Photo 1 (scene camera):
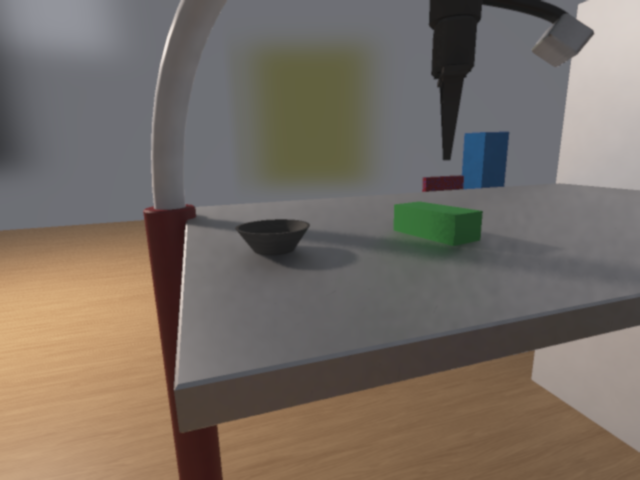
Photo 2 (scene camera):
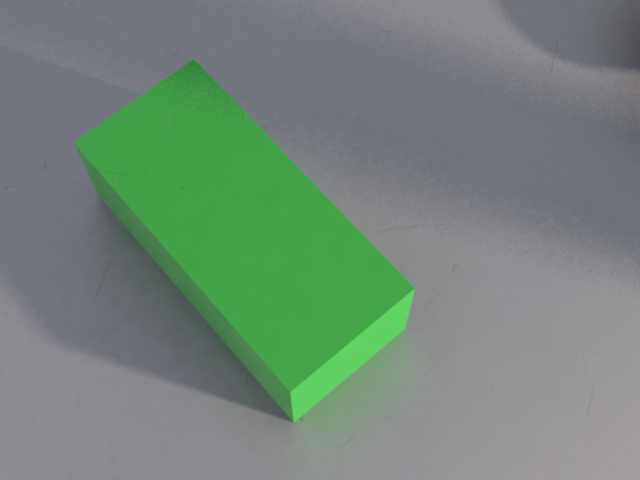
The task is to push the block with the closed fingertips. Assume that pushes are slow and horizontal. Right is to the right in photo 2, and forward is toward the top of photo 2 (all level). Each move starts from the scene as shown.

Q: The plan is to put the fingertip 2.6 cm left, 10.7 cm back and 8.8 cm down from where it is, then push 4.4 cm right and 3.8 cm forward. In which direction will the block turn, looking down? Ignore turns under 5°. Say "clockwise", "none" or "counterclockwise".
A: counterclockwise

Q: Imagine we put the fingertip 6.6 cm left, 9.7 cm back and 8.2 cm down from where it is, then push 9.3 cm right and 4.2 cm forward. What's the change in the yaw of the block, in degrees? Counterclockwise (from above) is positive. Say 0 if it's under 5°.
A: -45

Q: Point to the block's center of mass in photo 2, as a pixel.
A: [242, 237]

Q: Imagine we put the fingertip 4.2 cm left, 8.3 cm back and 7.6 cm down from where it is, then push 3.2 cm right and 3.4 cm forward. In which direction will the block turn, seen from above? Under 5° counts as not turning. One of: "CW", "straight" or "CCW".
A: CW

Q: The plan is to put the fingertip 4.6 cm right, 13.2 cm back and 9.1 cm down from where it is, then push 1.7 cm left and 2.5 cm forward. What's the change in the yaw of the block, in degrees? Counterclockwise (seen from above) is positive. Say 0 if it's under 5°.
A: 0

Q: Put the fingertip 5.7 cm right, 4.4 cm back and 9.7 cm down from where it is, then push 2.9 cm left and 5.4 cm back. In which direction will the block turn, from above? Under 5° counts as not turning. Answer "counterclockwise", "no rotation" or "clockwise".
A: clockwise

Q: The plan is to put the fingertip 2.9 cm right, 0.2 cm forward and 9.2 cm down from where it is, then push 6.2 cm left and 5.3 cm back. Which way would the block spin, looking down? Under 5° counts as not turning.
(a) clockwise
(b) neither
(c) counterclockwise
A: c

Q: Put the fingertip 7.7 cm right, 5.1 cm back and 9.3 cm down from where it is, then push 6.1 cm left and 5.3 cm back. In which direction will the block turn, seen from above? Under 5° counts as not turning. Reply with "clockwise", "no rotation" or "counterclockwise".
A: clockwise

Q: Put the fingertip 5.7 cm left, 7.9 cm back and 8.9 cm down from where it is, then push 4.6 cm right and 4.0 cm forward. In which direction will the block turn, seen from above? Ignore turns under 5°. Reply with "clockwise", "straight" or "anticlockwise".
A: clockwise

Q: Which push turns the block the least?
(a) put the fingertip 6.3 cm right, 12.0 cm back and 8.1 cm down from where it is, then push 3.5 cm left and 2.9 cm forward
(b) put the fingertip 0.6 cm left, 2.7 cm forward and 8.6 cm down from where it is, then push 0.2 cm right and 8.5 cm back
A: (a)

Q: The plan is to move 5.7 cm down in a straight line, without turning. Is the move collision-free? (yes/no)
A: yes
